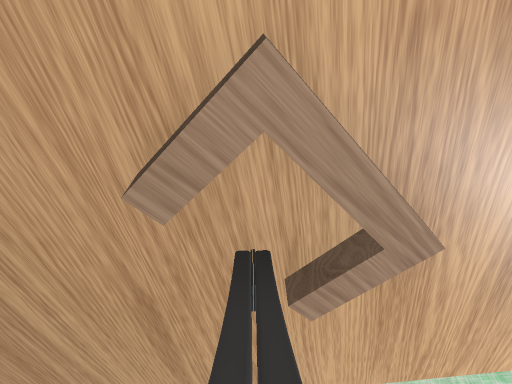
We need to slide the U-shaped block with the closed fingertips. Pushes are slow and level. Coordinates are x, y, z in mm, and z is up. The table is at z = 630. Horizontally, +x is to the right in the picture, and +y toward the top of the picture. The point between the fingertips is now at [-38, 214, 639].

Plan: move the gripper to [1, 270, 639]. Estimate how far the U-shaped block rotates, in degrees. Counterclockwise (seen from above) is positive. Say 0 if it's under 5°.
0

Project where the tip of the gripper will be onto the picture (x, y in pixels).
[380, 132]

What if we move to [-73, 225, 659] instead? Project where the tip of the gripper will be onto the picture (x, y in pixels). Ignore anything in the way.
[148, 287]
